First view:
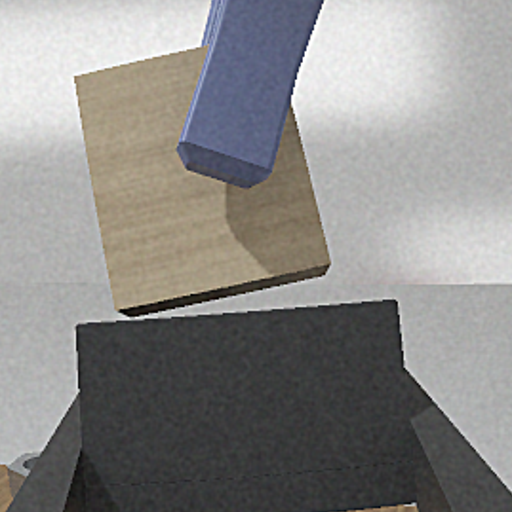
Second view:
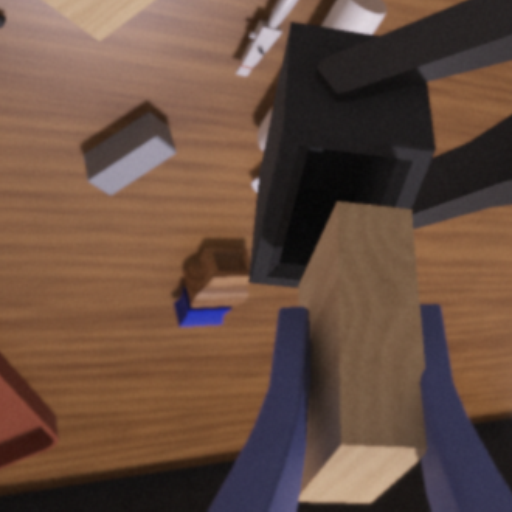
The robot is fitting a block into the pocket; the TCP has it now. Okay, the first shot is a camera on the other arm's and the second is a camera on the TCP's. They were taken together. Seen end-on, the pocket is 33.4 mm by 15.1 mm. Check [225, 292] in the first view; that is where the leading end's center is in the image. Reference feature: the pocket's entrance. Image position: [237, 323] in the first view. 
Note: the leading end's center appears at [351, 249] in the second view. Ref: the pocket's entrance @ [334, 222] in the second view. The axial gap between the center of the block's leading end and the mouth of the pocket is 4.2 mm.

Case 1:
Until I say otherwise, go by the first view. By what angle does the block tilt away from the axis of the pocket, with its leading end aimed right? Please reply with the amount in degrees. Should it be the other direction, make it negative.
8

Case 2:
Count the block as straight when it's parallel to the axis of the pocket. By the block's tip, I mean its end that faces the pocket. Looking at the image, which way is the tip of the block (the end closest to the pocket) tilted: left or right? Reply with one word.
right

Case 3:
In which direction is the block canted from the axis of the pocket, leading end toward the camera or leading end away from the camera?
Away

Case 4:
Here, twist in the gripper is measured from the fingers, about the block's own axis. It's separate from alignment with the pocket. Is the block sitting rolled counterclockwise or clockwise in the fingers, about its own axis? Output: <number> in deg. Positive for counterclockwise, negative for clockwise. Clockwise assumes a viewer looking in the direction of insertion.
-15

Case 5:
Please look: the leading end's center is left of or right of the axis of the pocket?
Left

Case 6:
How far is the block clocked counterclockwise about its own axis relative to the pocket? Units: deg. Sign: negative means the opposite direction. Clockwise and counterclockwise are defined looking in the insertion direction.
-2

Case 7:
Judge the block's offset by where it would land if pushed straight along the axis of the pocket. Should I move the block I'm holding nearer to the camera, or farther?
I should move it farther.

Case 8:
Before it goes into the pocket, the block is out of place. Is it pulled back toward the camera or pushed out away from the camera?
Pulled back
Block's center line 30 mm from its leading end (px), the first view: [184, 103]
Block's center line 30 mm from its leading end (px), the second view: [356, 432]
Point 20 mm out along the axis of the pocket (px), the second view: [334, 325]
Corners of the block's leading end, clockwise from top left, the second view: [337, 201], [411, 209], [362, 289], [298, 284]
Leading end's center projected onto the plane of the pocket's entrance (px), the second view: [351, 229]
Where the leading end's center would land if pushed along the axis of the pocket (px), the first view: [227, 321]
